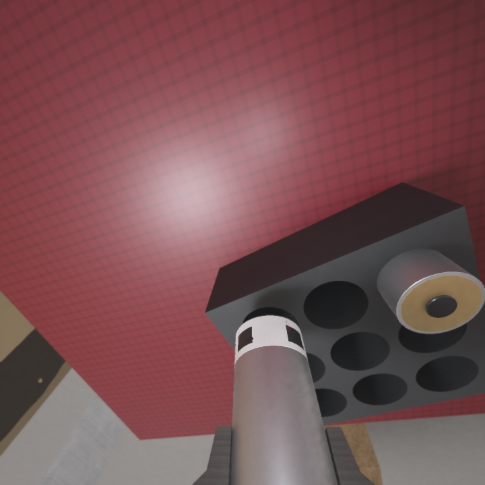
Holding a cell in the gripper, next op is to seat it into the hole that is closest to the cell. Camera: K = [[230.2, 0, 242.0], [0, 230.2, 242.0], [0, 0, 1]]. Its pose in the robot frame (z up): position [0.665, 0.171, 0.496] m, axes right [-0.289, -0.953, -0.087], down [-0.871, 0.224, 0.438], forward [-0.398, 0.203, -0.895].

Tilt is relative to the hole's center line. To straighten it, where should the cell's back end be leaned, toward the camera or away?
It should be leaned toward the camera.
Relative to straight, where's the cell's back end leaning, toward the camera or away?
It's leaning away from the camera.
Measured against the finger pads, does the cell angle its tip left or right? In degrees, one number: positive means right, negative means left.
0
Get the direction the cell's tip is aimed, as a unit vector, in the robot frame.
[0.11, 0.05, -0.99]
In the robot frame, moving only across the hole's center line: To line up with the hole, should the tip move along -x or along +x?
-x
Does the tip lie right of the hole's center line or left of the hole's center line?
left
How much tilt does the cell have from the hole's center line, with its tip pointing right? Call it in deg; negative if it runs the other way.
-4
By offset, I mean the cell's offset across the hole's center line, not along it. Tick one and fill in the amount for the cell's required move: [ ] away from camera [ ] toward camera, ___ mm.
Away from camera, 11.3 mm
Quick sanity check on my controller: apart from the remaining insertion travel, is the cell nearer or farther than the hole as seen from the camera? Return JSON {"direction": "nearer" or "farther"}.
{"direction": "nearer"}
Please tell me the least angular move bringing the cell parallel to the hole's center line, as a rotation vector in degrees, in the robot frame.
[-3, 6, 0]
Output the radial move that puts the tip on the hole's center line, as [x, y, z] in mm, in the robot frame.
[-11.3, 1.4, 0.0]
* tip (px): [268, 337]
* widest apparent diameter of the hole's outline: 57 px
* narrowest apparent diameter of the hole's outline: 42 px
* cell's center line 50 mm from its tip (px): [281, 473]
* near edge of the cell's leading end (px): [268, 314]
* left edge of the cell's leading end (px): [236, 338]
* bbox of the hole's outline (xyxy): [242, 307, 299, 349]
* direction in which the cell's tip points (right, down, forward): [0.01, -0.52, 0.85]
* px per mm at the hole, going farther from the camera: 1.2
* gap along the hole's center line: 16.0 mm
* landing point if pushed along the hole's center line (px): [268, 314]
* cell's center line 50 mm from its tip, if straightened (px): [270, 466]
